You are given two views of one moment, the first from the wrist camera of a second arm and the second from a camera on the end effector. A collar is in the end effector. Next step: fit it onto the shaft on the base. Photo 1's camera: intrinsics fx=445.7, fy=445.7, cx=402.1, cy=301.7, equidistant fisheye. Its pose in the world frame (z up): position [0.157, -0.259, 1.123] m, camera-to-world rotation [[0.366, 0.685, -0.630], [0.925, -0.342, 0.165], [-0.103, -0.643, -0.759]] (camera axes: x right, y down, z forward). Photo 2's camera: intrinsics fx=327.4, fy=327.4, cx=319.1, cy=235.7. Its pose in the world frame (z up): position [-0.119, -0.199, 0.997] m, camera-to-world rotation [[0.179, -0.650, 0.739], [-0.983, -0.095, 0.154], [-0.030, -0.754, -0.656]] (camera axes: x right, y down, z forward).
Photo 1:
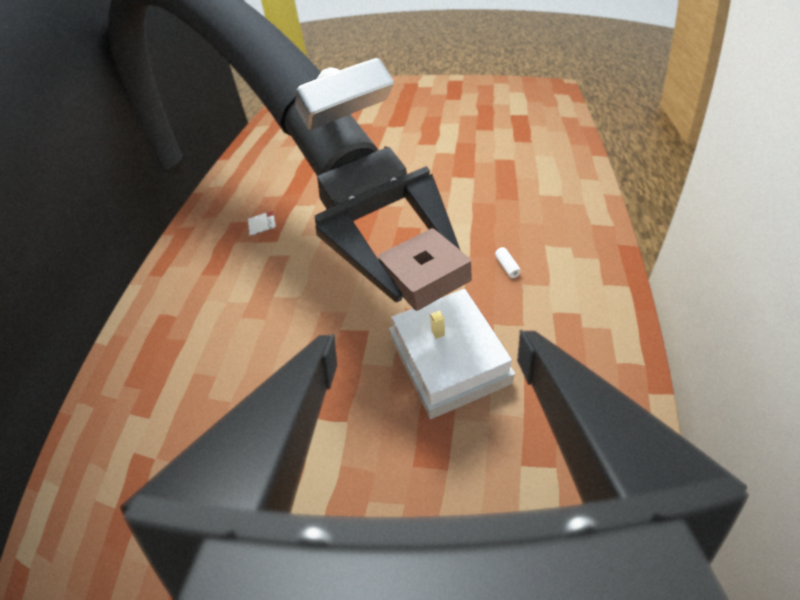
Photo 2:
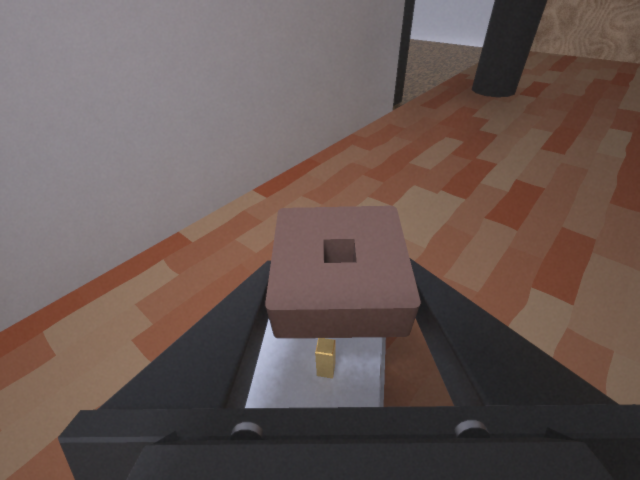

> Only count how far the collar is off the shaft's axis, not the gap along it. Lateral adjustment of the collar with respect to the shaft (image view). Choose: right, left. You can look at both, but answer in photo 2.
Left
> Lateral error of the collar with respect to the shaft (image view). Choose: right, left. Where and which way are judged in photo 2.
Right
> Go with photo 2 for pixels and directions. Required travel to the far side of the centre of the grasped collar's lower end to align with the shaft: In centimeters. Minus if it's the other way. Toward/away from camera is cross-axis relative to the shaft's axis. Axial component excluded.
+0.1
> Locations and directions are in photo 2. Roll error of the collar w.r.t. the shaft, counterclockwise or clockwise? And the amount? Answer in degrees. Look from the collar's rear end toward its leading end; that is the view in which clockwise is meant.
10° counterclockwise
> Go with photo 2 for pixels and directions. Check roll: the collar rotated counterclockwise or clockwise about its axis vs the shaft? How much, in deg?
10° counterclockwise
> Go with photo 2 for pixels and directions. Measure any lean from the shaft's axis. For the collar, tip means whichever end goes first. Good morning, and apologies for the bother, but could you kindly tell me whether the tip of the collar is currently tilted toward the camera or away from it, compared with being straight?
Away
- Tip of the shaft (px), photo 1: (437, 315)
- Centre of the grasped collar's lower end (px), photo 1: (426, 277)
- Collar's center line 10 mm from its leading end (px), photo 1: (424, 266)
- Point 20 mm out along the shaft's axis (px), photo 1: (435, 298)
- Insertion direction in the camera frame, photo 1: [0.10, 0.64, 0.76]
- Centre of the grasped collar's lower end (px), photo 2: (338, 281)
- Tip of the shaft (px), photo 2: (325, 345)
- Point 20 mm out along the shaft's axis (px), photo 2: (324, 320)
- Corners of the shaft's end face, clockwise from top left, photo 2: (319, 337), (334, 339), (331, 353), (316, 351)
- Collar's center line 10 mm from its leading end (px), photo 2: (339, 264)
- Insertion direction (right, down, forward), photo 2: [0.03, 0.75, 0.66]
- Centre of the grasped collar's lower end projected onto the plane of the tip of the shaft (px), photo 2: (338, 346)
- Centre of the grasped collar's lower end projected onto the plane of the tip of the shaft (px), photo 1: (430, 318)
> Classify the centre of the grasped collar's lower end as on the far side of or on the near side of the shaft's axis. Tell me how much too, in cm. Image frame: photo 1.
0.2 cm to the near side
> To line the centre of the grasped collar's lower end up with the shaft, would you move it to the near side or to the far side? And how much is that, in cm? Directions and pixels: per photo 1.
0.2 cm to the far side
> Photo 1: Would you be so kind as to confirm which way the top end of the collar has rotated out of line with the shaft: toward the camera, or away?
Away
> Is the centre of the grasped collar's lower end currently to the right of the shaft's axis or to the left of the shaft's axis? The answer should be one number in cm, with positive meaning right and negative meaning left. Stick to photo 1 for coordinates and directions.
-0.5
